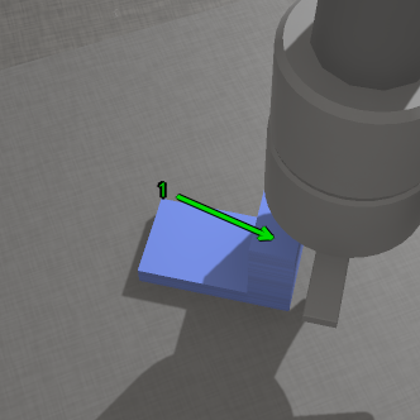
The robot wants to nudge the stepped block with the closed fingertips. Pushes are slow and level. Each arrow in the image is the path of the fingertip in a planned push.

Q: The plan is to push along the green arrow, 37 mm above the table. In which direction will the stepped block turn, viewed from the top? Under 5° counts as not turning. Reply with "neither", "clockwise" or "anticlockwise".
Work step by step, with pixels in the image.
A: The push goes from (178, 196) to (271, 237).
In the image, it goes mostly right.
The center of mass is at (252, 245). Projected to the push's height, it's at (252, 227).
The push's line passes through the center of mass.
Pushing right, through the center of mass, slides it with almost no turn.
Answer: neither
